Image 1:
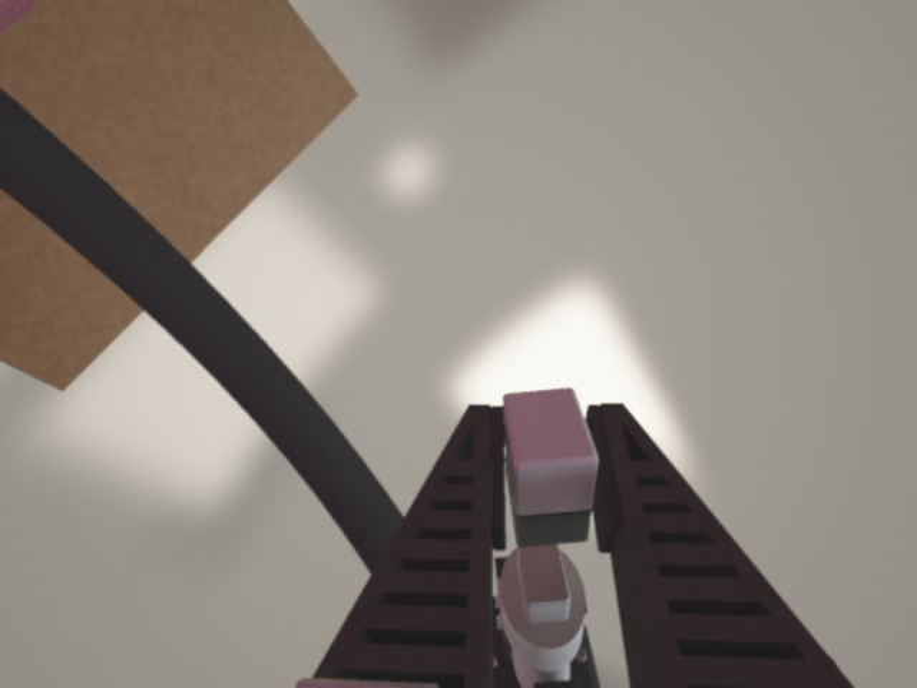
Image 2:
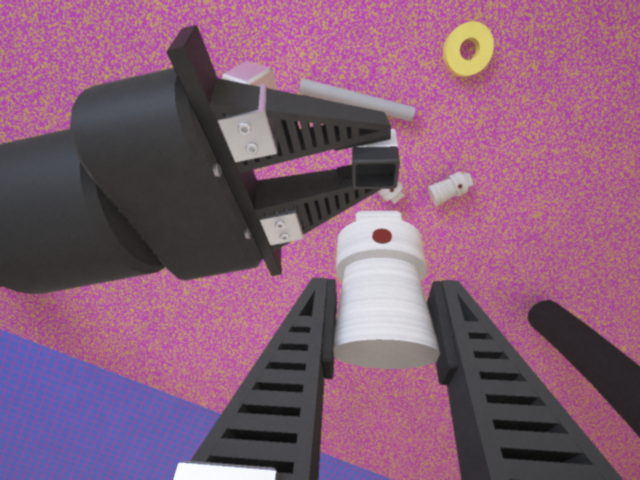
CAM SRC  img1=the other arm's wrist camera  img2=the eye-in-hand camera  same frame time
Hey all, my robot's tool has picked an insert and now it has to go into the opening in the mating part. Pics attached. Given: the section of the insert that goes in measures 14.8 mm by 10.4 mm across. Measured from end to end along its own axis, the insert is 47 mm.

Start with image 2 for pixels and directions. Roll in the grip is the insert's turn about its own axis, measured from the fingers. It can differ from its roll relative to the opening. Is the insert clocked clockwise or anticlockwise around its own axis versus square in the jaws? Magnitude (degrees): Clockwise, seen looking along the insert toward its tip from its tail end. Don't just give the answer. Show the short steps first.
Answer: Across its tip, its midline runs from (356, 222) to (398, 222)
Square in the fingers, that would run from (356, 222) to (398, 222)
So it's rolled about 0°
Final answer: 0°
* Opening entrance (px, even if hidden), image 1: (544, 504)
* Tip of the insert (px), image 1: (542, 571)
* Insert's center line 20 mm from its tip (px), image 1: (541, 611)
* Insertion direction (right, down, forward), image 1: [-0.09, -0.80, -0.59]
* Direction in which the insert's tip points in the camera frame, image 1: [-0.09, -0.80, -0.59]
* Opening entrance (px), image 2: (375, 175)
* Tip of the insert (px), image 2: (377, 222)
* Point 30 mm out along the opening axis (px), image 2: (378, 229)
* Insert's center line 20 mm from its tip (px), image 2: (380, 268)
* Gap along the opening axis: 26.4 mm
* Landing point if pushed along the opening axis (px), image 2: (375, 175)
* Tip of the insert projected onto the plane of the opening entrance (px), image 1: (544, 504)
